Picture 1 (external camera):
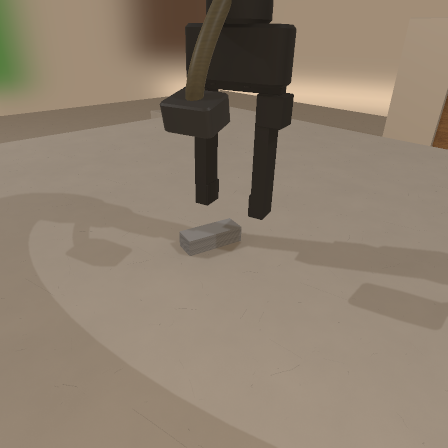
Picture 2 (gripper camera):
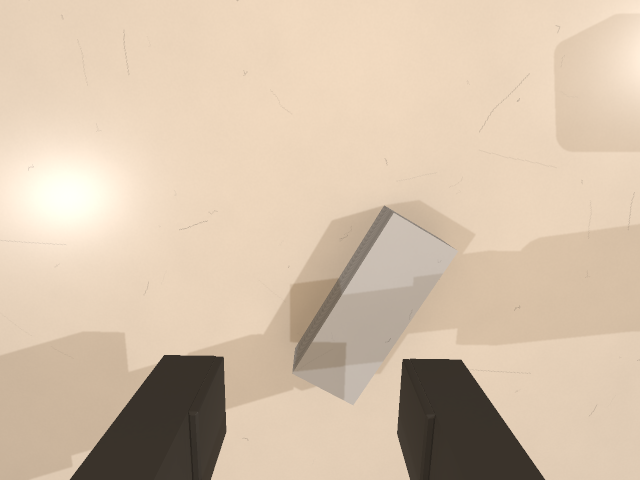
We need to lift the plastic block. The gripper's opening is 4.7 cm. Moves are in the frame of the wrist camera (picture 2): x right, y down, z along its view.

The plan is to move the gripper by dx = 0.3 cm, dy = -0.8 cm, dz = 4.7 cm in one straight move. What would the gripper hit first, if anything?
The plastic block
